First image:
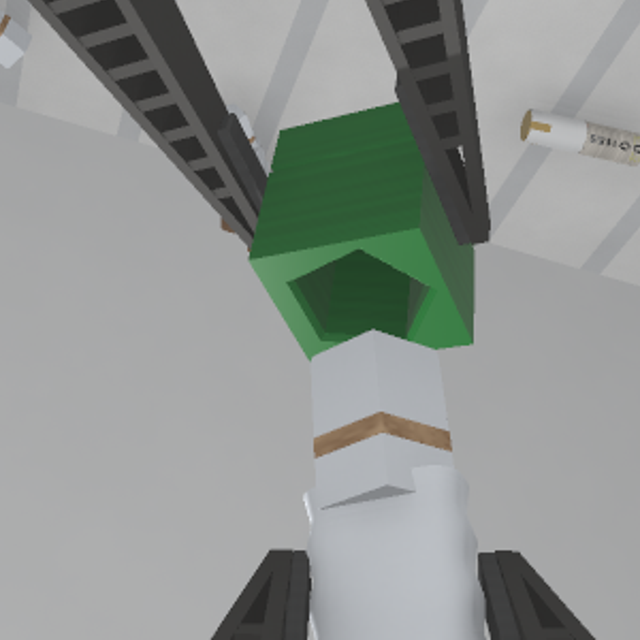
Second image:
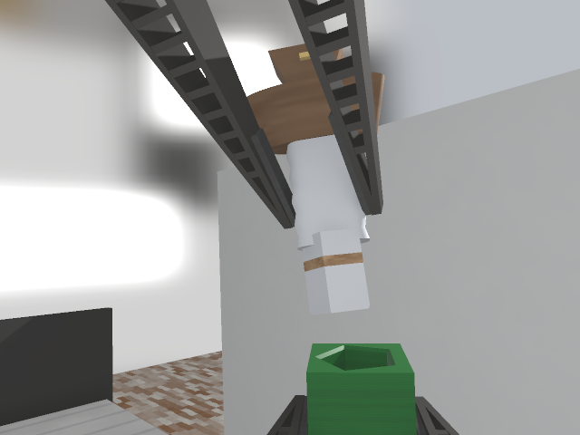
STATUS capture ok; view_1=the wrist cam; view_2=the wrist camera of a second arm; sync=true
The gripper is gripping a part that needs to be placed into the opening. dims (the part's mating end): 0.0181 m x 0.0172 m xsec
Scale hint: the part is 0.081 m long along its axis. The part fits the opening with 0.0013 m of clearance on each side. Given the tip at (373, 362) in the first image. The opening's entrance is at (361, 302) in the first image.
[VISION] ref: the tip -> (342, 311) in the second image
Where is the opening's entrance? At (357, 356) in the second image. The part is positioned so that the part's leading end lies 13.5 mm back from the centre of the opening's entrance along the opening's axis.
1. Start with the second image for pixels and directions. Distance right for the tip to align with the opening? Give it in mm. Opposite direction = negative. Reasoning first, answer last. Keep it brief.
Tip at (342, 311), opening at (357, 356)
Gap along the axis ≈ 13.5 mm
Pushed straight in, it lands at (344, 358)
Its miss has a component of 13.1 px left
Scale that way ≈ 3.5 px/mm
Offset = 13.1 / 3.5 = 3.7 mm
=> +3.7

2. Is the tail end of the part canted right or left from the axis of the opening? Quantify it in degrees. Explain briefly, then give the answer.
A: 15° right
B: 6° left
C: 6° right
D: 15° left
Tip at (342, 311)
50 mm back along its center line: (320, 147)
If it were straight, that would be at (336, 137)
The difference has a component of 18.2 px left
At about 3.35 px/mm, that's 18.2 / 3.35 = 5.4 mm
Its tail end leans asin(5.4 / 50) = 6° that way, so its tip points right
=> B

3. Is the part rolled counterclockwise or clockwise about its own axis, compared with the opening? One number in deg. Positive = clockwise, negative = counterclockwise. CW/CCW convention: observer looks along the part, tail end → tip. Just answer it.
+1

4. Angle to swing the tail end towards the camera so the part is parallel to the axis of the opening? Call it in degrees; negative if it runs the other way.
+11

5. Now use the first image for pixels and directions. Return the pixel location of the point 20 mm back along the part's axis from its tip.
(386, 497)

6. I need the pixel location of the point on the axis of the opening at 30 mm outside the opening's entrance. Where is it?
(341, 471)

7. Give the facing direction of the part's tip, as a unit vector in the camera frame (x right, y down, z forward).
[0.00, -0.73, 0.68]

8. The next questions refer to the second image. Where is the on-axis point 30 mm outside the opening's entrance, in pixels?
(353, 253)

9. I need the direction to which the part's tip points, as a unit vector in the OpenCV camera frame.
[0.12, 0.97, -0.21]

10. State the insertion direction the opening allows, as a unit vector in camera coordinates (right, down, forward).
[0.03, 1.00, 0.00]

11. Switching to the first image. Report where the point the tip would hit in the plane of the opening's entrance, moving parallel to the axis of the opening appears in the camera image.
(381, 292)

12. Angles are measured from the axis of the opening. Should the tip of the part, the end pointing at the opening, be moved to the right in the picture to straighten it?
Yes

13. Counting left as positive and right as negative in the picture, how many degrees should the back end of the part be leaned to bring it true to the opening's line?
10°
